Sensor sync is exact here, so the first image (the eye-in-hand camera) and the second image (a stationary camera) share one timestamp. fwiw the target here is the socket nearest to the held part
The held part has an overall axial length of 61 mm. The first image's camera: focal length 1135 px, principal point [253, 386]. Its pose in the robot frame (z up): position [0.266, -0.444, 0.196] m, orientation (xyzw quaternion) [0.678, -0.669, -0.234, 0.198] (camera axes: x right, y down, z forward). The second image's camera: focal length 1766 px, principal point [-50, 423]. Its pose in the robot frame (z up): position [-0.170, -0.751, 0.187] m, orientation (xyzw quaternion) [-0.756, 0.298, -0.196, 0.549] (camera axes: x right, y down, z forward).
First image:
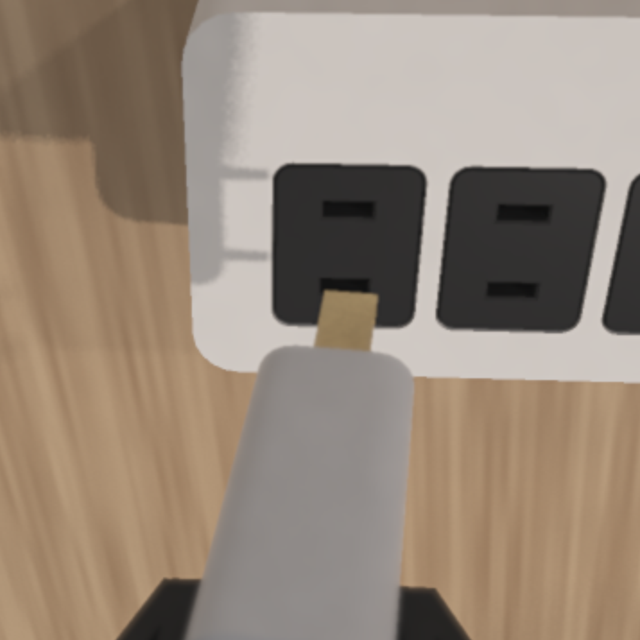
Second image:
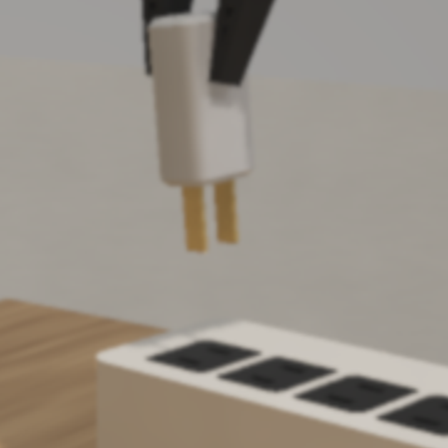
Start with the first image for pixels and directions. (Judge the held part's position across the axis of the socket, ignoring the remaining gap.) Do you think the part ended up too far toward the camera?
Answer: Yes
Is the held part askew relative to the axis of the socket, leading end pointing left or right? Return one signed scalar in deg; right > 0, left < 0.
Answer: 6
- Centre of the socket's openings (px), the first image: [346, 249]
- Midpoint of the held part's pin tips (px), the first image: [348, 340]
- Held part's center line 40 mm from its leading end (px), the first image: [311, 569]
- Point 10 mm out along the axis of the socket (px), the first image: [347, 284]
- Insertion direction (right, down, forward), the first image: [0.05, -0.58, 0.81]
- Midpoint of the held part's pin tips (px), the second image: [212, 247]
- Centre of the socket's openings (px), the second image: [203, 355]
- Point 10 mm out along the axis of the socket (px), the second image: [204, 320]
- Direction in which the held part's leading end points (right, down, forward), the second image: [0.11, 0.96, 0.25]
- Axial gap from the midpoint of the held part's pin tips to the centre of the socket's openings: 29.5 mm
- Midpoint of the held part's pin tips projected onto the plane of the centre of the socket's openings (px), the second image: [211, 352]
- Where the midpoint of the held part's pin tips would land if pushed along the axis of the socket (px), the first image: [345, 228]
